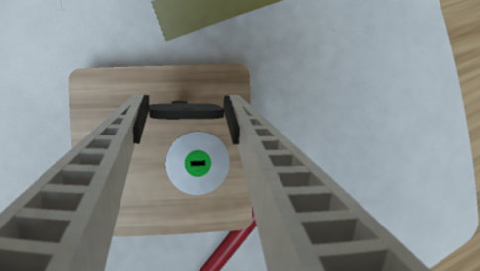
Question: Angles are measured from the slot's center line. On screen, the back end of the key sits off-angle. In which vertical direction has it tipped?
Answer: Down
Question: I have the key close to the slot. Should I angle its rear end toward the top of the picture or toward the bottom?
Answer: Top
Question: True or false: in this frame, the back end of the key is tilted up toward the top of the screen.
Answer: False
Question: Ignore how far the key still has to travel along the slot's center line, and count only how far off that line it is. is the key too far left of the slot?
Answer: yes
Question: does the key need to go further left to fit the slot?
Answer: no
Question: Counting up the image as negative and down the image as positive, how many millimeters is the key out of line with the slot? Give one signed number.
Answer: -27.8 mm
